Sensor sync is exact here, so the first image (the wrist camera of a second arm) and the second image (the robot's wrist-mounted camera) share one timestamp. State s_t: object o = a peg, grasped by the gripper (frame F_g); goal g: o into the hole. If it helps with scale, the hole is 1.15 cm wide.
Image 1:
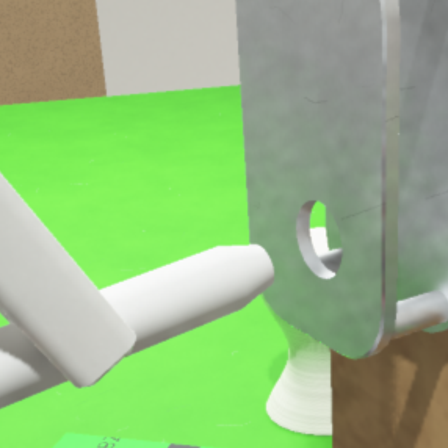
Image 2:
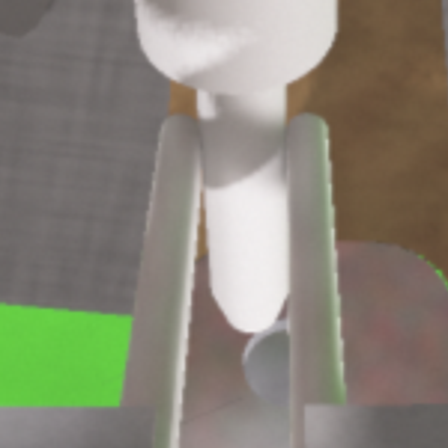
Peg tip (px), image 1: (262, 265)
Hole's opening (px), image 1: (318, 239)
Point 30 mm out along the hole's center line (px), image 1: (125, 288)
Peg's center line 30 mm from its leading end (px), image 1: (50, 348)
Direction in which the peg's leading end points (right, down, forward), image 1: [0.78, -0.36, 0.50]
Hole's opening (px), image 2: (291, 362)
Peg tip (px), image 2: (252, 310)
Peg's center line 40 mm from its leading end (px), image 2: (239, 65)
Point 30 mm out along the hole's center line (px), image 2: (291, 224)
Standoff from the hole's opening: 12.4 mm
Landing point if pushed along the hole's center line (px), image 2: (253, 364)
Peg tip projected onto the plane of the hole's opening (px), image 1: (336, 246)
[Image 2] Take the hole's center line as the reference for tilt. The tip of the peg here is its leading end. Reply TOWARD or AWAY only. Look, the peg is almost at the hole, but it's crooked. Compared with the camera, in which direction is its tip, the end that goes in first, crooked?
TOWARD
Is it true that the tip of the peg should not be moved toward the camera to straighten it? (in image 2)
Yes
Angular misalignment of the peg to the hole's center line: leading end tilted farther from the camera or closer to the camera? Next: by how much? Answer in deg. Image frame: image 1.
Closer, 1.6°
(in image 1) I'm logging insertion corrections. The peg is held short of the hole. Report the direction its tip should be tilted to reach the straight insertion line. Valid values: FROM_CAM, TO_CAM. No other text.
FROM_CAM
